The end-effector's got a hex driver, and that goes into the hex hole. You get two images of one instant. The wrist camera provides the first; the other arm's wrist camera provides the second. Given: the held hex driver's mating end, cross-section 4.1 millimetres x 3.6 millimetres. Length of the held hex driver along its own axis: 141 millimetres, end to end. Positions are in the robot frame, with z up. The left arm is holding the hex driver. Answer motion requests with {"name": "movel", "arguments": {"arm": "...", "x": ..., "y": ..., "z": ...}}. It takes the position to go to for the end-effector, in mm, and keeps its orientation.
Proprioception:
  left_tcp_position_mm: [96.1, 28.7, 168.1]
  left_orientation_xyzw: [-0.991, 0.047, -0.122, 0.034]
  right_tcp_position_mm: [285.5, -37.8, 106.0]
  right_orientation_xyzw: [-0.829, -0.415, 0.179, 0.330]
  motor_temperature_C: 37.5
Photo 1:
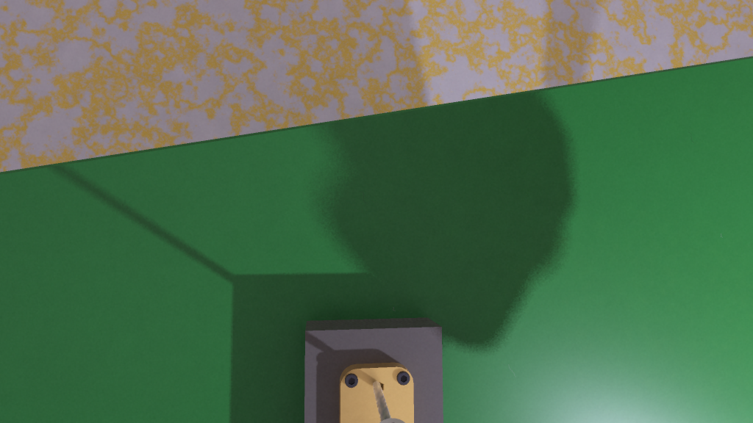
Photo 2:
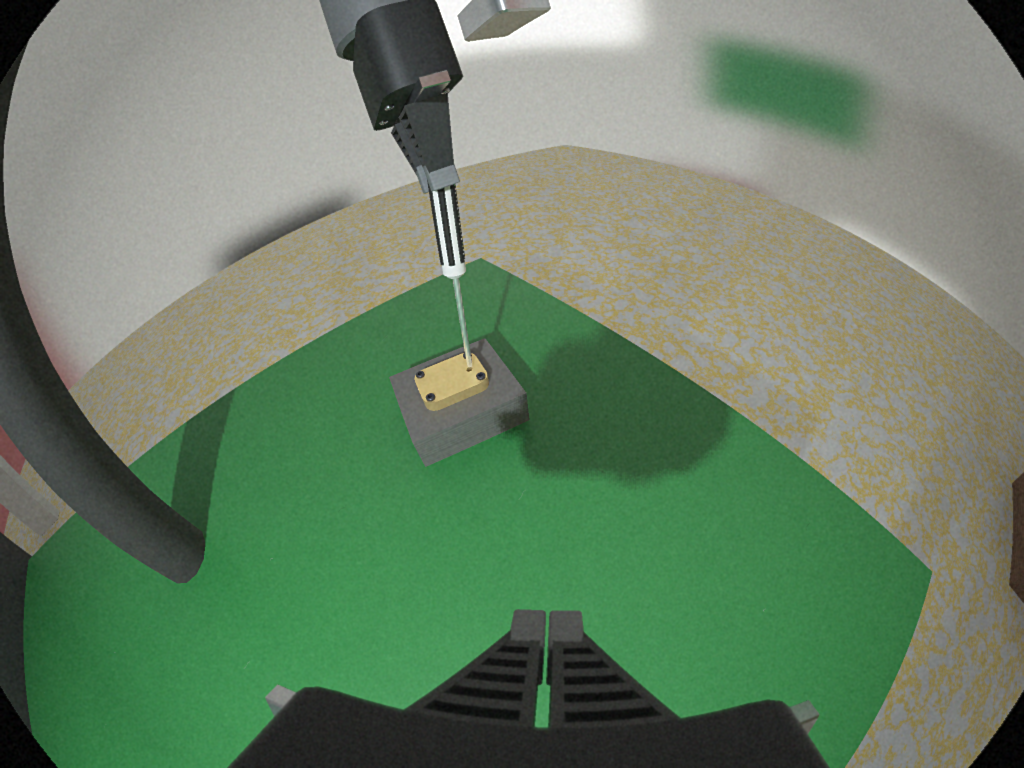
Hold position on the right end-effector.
{"name": "movel", "arguments": {"arm": "right", "x": 285.5, "y": -37.8, "z": 106.0}}
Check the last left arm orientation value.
[-0.991, 0.047, -0.122, 0.034]
